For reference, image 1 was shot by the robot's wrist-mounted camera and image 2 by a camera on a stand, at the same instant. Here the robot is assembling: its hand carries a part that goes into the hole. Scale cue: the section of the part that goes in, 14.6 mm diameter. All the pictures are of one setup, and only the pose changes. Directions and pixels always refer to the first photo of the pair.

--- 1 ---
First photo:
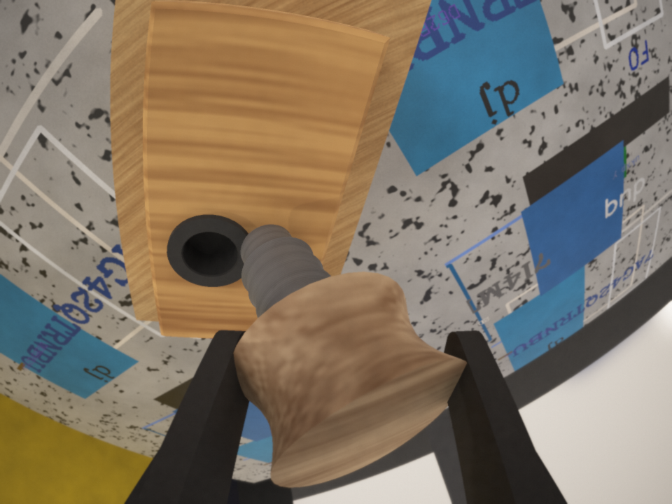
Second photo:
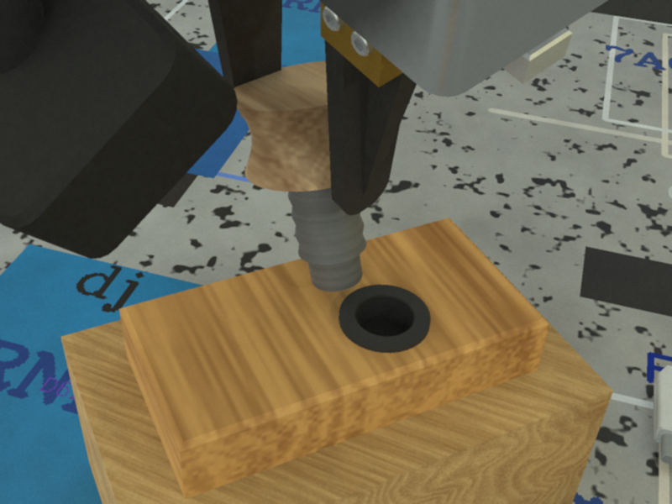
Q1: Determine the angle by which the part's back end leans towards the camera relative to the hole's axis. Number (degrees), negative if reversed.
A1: +3
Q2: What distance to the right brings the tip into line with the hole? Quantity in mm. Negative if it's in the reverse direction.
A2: -16
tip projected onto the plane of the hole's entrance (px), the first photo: [265, 238]
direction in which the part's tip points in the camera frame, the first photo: [-0.45, -0.57, 0.68]

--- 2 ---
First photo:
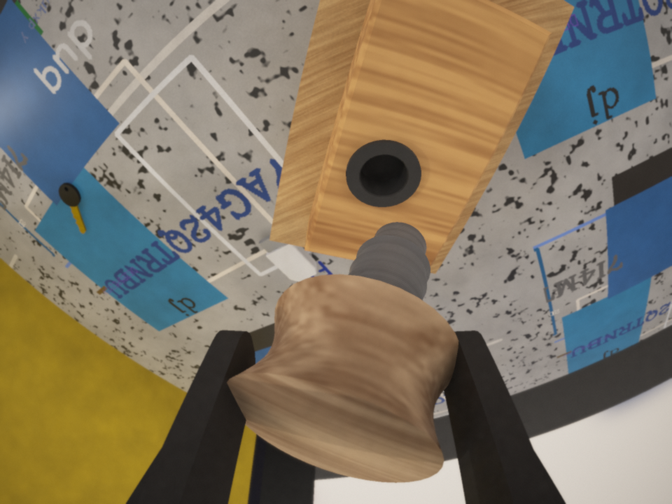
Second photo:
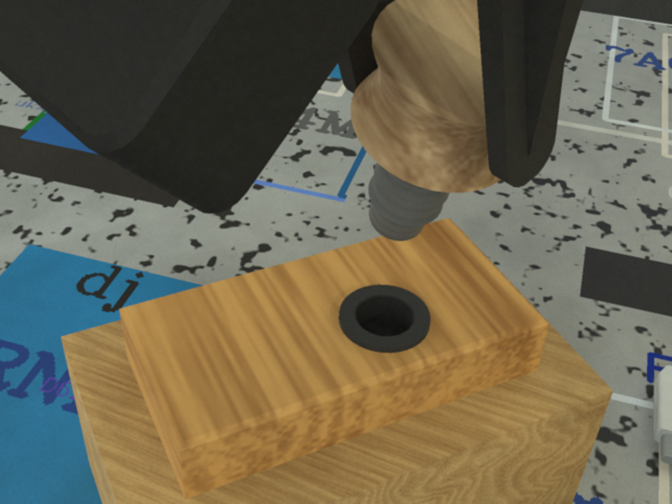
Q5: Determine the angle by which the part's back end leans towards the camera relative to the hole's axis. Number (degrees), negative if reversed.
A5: +7
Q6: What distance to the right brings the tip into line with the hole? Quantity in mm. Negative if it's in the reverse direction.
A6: -2
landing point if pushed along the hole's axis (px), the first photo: [390, 183]
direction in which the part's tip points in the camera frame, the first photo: [0.33, -0.60, 0.73]

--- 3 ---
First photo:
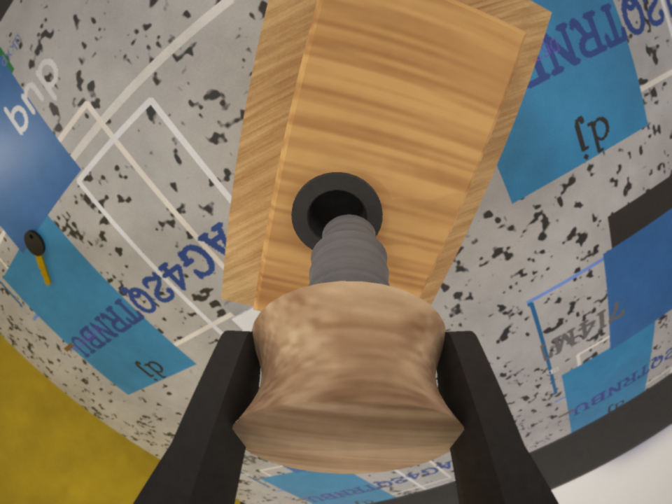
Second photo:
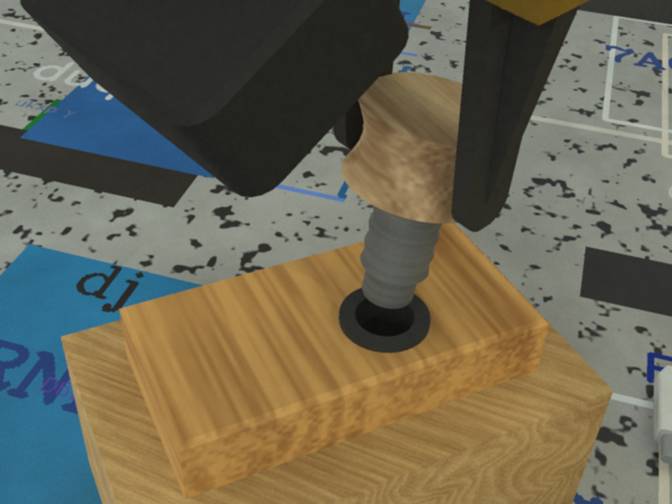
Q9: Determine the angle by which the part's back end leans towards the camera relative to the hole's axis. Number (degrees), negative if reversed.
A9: -9
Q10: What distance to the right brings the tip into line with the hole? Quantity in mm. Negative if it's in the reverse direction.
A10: -3
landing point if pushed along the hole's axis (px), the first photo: [348, 228]
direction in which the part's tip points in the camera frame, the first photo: [0.03, -0.66, 0.75]

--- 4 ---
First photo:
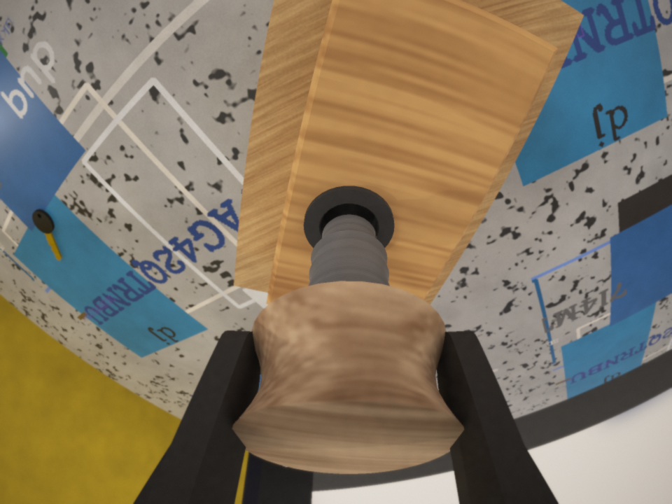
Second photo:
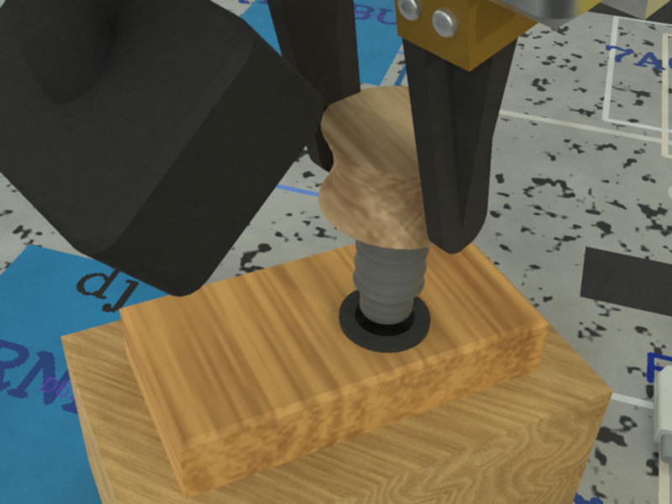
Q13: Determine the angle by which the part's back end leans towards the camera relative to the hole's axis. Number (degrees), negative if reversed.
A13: 0
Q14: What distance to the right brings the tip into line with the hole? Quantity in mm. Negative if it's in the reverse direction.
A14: 0
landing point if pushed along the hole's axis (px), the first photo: [349, 228]
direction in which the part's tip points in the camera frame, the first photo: [0.03, -0.66, 0.75]
